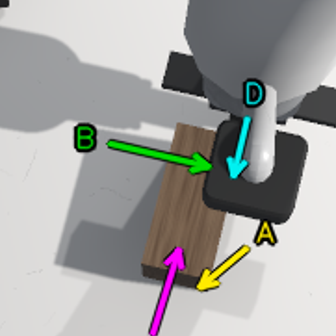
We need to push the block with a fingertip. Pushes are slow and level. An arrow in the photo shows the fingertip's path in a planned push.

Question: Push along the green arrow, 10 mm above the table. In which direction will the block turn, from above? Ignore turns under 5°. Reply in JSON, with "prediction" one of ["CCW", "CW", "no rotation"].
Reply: {"prediction": "CW"}

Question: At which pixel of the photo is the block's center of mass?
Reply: (192, 208)
